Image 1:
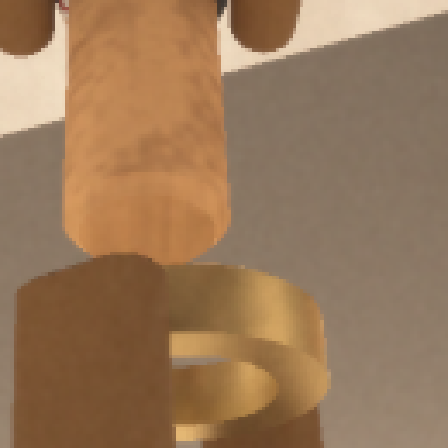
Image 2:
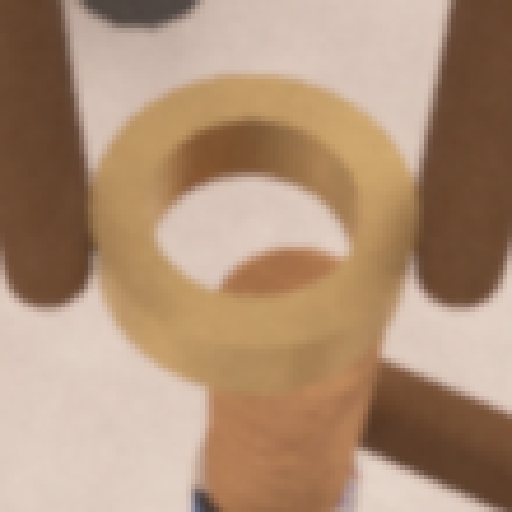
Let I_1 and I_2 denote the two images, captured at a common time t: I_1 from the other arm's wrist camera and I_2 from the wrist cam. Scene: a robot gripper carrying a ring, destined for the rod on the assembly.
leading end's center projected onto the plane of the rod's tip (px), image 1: [181, 253]
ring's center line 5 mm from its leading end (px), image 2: [253, 229]
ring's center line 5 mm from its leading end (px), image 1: [186, 366]
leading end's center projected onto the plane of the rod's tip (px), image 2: [246, 322]
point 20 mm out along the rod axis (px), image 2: [315, 197]
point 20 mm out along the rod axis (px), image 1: [150, 375]
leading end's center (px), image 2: [251, 260]
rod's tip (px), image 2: [299, 311]
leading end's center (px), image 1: [185, 330]
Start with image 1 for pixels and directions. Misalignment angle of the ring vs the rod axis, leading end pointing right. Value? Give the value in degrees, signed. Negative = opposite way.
0.3
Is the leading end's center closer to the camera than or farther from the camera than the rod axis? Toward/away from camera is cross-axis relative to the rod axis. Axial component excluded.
farther
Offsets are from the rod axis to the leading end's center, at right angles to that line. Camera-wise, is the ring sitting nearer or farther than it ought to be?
farther
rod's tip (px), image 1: [147, 234]
